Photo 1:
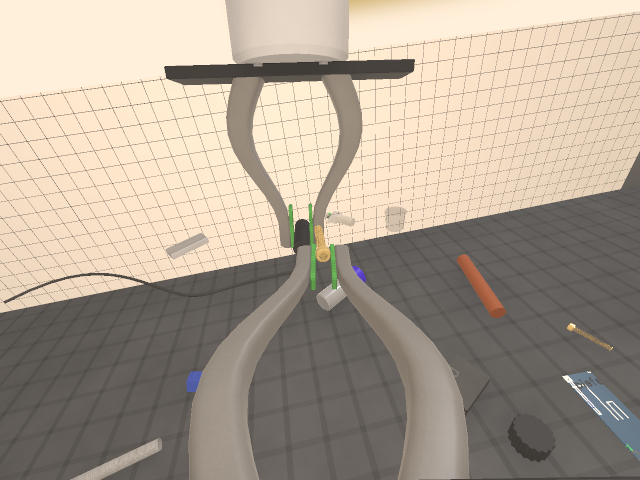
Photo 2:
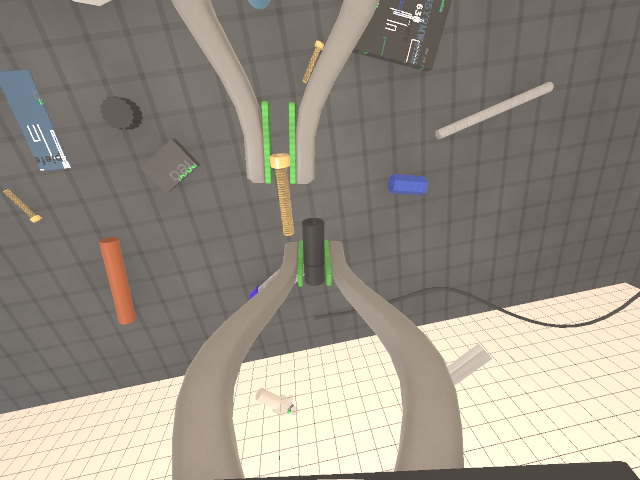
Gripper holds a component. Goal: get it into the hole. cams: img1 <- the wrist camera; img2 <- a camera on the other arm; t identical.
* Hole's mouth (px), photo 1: [301, 249]
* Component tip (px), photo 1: [318, 228]
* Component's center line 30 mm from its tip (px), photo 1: [322, 252]
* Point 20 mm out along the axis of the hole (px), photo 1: [301, 267]
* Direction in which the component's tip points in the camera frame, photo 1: [-0.08, -0.44, 0.89]
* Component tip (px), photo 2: [288, 233]
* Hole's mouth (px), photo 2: [313, 221]
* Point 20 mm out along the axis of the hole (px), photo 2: [312, 181]
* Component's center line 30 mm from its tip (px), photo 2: [280, 165]
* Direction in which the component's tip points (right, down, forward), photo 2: [0.05, 0.88, 0.48]
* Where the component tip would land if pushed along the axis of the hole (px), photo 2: [288, 233]
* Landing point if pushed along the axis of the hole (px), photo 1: [318, 228]

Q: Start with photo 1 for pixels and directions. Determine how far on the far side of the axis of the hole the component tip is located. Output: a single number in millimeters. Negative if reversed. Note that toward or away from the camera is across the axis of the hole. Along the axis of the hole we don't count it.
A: -15

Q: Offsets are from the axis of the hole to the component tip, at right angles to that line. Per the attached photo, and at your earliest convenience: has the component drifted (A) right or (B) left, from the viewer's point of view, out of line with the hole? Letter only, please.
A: A

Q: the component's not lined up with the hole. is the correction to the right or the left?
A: to the left

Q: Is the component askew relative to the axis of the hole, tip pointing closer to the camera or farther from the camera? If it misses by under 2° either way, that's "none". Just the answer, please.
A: Farther

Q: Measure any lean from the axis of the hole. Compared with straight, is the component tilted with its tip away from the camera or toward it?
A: It's tilted with its tip away from the camera.

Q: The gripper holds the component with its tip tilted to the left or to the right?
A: The tip is tilted to the left.

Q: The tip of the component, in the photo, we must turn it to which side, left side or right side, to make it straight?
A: right
